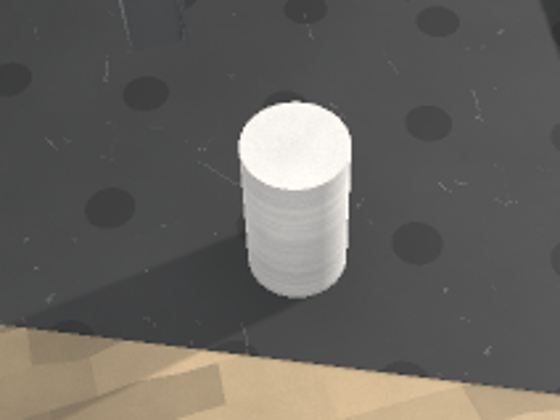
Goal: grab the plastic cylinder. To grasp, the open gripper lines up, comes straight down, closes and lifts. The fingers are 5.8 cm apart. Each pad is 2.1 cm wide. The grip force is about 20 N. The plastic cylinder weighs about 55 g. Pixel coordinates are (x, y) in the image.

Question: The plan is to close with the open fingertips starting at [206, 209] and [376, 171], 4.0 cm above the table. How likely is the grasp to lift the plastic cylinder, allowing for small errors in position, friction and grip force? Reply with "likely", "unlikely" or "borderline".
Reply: likely
